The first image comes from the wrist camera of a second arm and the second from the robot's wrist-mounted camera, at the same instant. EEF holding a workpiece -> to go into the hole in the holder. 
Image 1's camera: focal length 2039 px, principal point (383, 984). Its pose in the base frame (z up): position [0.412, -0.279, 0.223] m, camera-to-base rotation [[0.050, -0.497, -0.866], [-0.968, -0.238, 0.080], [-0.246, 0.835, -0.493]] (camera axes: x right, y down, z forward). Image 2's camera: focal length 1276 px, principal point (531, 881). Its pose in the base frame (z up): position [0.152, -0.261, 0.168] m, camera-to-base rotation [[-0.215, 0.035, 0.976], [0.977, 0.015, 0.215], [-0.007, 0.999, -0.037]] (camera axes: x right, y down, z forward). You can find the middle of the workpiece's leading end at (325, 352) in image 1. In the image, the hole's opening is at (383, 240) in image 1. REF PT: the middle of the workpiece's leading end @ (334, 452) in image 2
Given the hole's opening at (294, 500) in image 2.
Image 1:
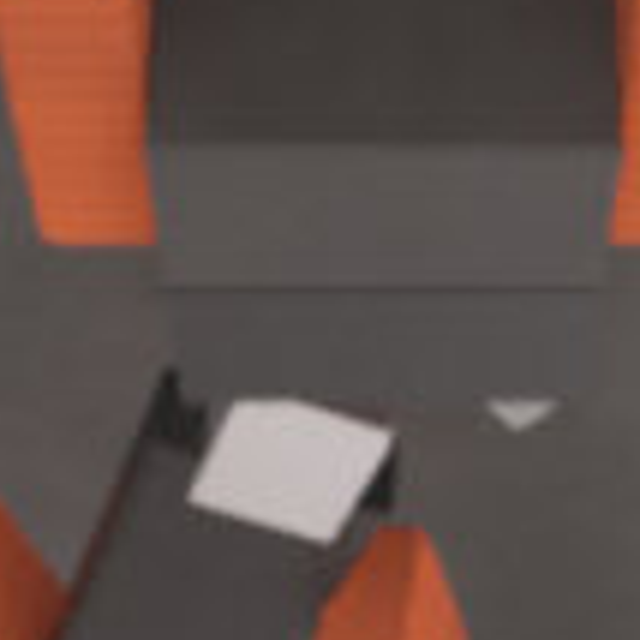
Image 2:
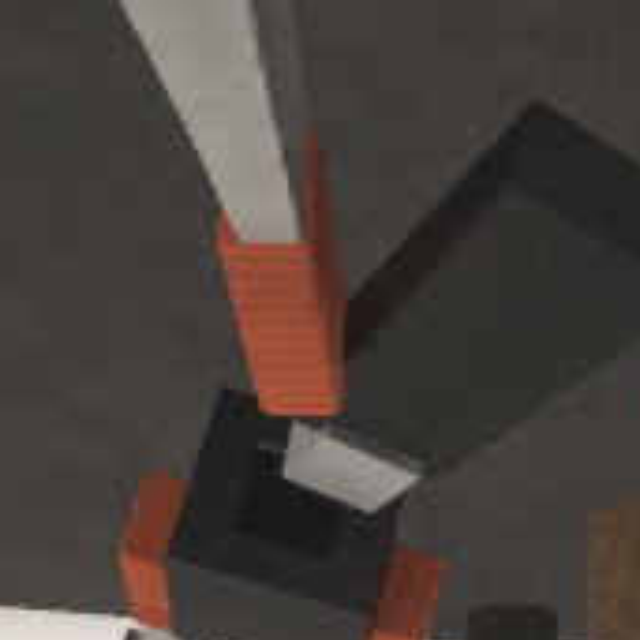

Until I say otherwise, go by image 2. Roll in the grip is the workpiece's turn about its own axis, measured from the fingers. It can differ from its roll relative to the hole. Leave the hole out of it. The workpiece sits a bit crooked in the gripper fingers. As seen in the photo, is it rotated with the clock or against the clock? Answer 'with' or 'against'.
with
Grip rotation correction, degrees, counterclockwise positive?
+10.6°
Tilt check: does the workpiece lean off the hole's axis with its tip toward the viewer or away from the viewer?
away
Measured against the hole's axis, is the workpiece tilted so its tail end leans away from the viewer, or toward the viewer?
toward
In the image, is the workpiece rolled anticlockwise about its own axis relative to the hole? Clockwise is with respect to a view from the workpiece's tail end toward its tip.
yes
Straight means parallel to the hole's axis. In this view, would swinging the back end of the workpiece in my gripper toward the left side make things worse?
No
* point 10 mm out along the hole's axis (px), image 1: (383, 332)
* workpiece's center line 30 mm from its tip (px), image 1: (208, 571)
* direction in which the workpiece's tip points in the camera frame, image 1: [0.36, -0.37, -0.86]
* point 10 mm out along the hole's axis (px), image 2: (297, 457)
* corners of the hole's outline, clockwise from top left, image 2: (260, 445), (352, 474), (329, 555), (234, 527)
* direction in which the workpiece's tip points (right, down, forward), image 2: [-0.53, 0.05, 0.85]
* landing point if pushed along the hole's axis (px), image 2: (327, 507)
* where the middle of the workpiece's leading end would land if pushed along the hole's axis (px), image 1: (320, 235)
